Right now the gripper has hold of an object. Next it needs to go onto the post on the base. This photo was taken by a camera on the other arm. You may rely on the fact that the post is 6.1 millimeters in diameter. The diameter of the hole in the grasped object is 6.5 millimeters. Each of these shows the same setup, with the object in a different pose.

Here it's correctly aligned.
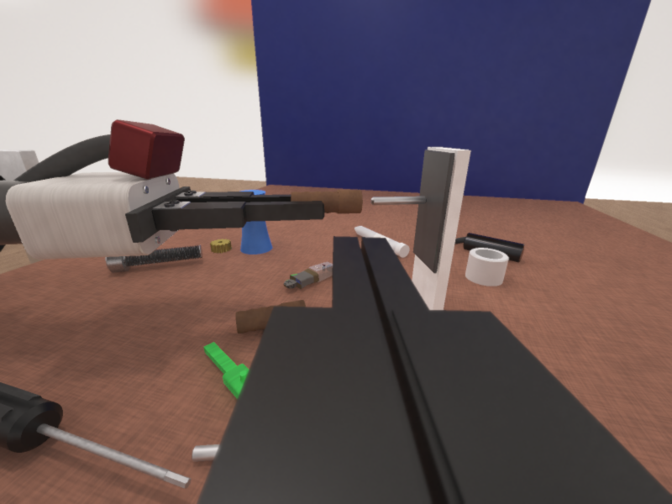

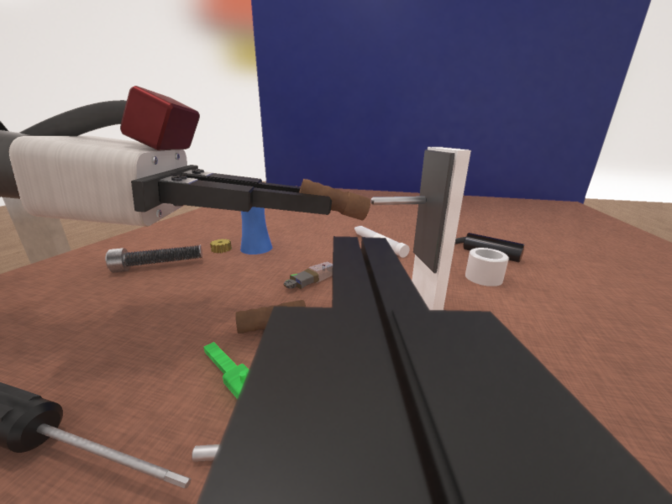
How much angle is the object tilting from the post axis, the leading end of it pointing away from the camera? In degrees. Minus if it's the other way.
4.2
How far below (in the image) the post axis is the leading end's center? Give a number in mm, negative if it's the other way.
6.1
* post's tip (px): (371, 201)
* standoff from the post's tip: 3.8 mm

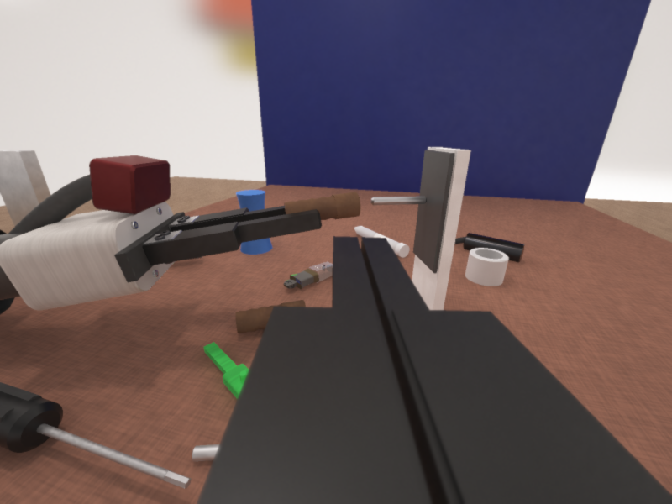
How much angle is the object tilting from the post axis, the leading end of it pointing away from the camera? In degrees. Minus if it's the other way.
5.7
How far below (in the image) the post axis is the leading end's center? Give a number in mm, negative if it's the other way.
1.8
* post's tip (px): (371, 201)
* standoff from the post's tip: 12.4 mm

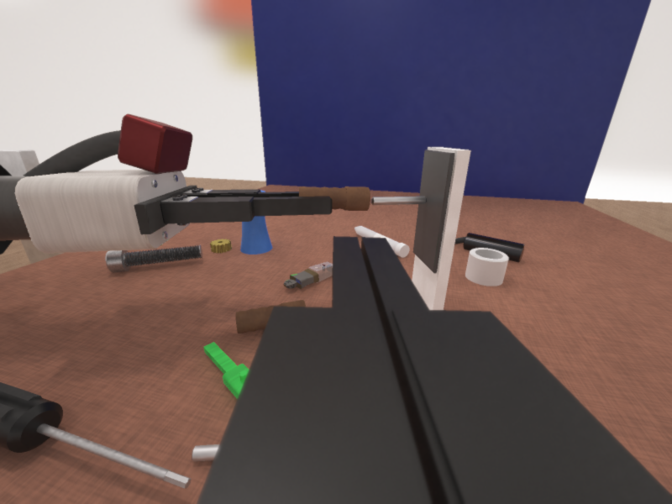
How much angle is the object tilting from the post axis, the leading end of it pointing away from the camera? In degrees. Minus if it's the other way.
0.2
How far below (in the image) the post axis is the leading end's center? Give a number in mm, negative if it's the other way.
-1.7
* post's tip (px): (371, 201)
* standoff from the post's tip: 2.8 mm
